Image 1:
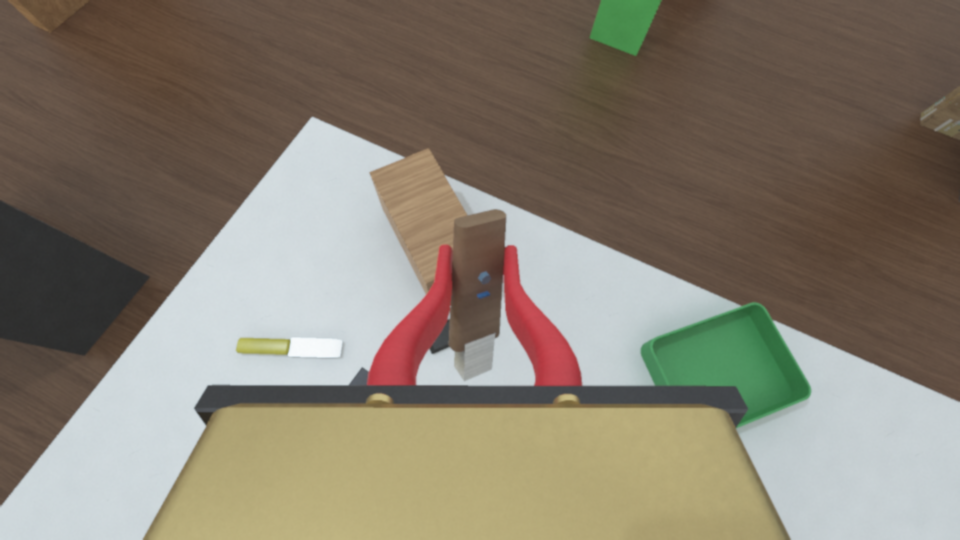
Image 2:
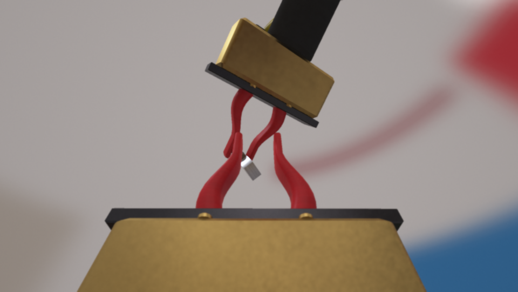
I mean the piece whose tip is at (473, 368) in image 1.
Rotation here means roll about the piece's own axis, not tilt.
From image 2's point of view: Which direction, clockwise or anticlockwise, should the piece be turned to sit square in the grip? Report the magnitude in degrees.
31° anticlockwise

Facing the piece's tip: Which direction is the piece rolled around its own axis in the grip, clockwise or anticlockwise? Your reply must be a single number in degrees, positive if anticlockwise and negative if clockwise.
-31

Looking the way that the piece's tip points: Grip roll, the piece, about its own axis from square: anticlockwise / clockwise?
Anticlockwise

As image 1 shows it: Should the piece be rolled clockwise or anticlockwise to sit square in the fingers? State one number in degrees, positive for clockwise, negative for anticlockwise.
31
